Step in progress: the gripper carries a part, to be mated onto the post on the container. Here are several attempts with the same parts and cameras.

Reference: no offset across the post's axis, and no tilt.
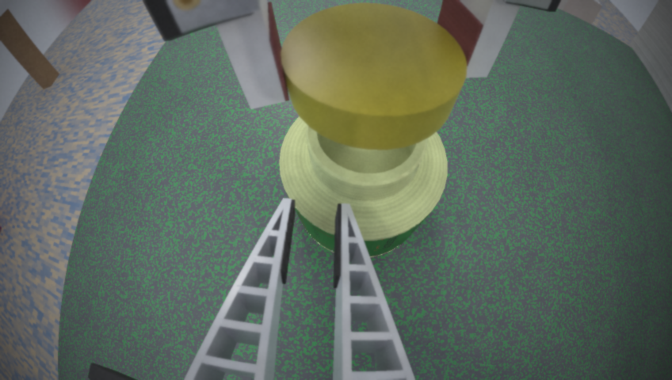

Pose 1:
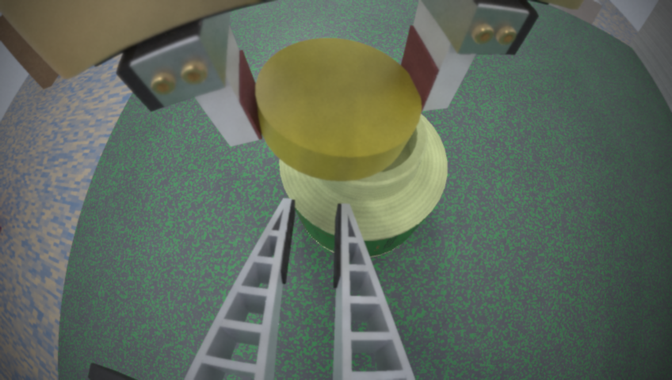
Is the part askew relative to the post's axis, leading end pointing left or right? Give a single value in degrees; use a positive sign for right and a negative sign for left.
-10
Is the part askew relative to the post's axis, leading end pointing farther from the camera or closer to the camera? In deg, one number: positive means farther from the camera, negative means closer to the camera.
-1

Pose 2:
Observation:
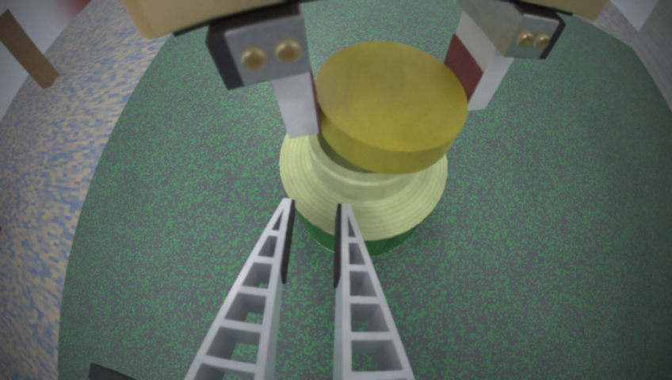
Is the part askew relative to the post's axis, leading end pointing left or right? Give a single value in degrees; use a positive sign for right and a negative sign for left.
-2
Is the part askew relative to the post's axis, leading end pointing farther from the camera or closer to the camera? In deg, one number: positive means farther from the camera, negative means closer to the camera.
-1

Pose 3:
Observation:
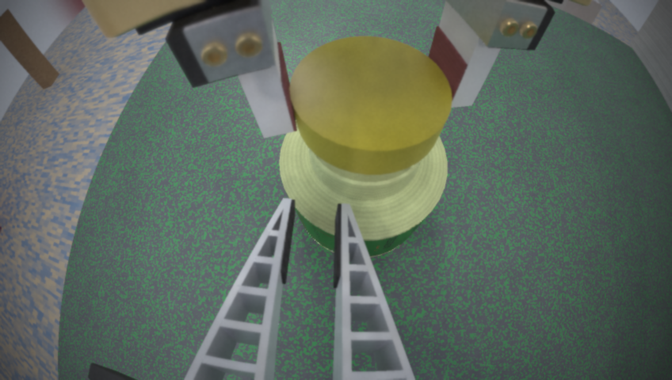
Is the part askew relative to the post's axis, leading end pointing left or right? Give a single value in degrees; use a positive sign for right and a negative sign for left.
0
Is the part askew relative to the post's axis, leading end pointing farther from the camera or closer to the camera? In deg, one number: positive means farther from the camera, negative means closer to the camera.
0

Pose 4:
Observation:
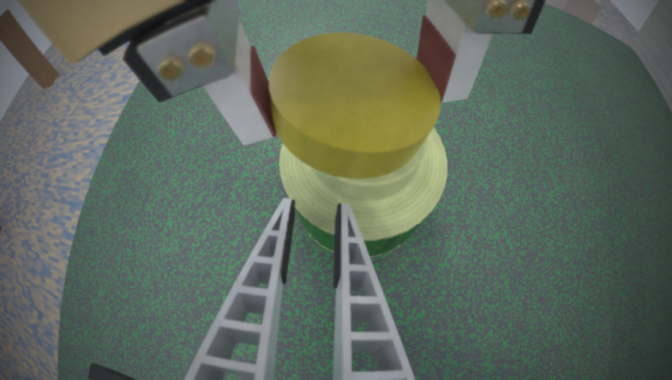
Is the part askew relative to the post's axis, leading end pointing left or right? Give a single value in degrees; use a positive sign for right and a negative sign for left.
-8
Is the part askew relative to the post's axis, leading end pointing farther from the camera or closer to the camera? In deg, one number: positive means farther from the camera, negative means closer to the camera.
-2

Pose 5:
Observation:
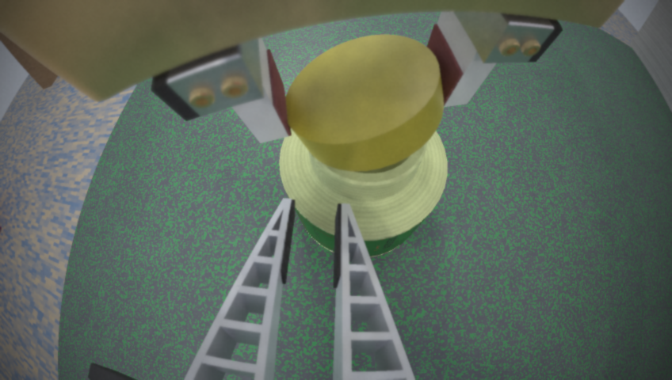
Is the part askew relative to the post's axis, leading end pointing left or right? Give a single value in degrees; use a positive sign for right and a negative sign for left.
20
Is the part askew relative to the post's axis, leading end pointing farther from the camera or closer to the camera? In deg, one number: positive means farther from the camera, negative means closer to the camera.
-3

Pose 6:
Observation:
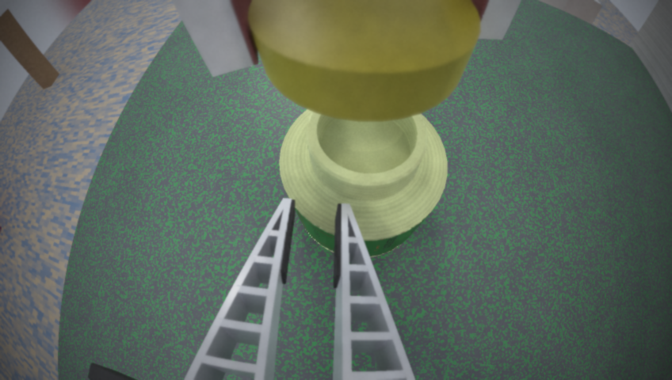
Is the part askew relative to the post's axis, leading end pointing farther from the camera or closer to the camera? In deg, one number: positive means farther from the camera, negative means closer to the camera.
3

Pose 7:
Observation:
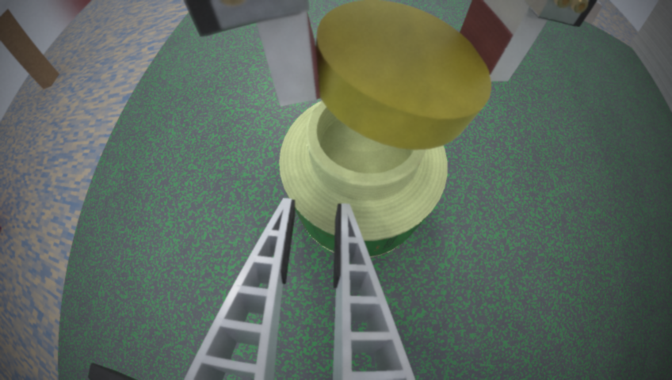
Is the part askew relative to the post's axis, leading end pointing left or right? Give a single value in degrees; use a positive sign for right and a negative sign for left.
-9
